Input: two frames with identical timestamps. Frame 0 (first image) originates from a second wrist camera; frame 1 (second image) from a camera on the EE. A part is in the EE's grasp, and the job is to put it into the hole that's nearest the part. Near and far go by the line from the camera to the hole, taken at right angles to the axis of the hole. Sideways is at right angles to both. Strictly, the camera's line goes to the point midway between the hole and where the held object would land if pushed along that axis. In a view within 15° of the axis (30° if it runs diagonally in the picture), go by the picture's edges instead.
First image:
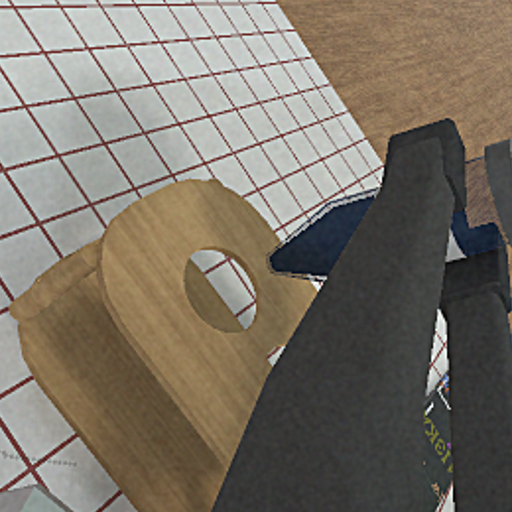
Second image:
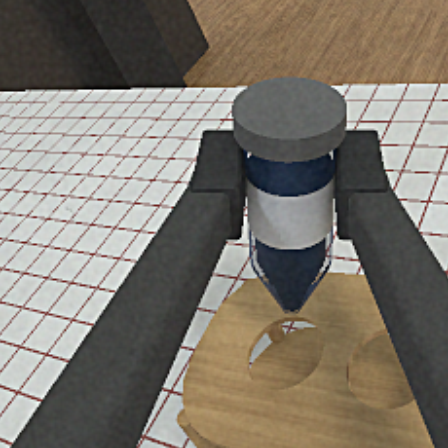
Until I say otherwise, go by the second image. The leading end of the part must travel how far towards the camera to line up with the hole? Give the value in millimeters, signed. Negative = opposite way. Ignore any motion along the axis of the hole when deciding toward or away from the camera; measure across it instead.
4.3
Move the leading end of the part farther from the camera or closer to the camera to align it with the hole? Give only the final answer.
closer
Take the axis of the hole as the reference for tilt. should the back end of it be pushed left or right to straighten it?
left
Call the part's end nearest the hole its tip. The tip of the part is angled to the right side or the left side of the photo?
It is angled to the left side.
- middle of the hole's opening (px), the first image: (224, 288)
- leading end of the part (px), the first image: (271, 263)
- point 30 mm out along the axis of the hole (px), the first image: (320, 225)
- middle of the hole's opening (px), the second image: (284, 351)
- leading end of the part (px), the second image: (291, 306)
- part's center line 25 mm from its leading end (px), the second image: (290, 234)
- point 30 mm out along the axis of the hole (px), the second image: (241, 274)
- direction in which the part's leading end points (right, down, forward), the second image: [0.00, 0.85, 0.53]
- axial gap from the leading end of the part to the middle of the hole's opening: 8.0 mm
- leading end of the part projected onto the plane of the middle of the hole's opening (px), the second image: (301, 325)
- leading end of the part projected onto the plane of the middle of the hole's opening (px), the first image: (248, 278)
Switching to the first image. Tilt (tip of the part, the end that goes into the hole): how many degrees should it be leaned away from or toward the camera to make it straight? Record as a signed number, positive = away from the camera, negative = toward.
10°
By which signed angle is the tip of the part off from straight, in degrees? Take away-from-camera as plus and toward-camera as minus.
-10°
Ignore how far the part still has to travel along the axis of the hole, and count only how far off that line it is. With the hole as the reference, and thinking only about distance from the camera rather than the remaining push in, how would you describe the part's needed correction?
Closer to the camera
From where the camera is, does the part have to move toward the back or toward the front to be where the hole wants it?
front
